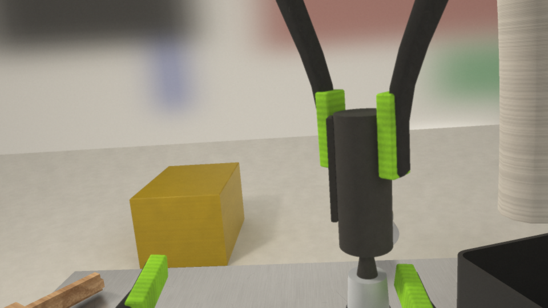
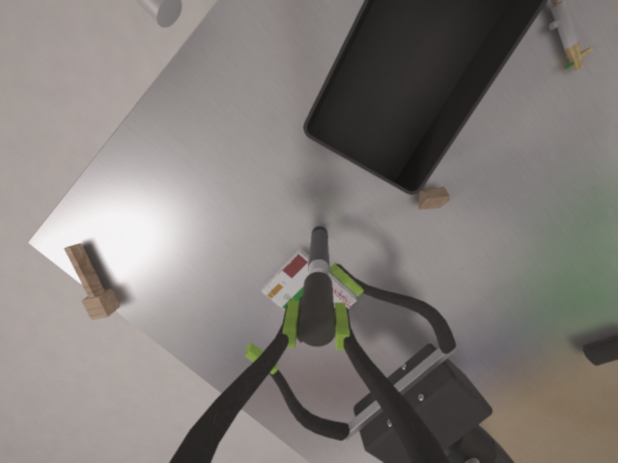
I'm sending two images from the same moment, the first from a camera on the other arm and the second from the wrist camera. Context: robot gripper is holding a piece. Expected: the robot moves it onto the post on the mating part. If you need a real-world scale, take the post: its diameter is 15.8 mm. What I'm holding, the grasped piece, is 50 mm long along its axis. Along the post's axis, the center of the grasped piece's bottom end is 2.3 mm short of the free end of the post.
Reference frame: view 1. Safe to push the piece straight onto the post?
Yes. It's lined up and straight, so push it straight on.
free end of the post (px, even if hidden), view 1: (366, 251)
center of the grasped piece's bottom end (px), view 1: (365, 246)
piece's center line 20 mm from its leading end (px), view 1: (364, 194)
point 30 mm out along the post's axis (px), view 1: (364, 174)
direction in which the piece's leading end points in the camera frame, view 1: [0.08, 0.97, 0.22]
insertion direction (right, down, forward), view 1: [0.08, 0.97, 0.22]
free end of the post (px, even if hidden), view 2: (318, 282)
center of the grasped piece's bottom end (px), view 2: (318, 284)
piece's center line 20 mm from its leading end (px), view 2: (317, 300)
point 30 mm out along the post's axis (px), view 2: (317, 307)
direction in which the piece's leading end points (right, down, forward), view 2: [0.03, -0.31, 0.95]
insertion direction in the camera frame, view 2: [0.03, -0.31, 0.95]
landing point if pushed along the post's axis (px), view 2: (318, 282)
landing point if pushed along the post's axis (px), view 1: (366, 251)
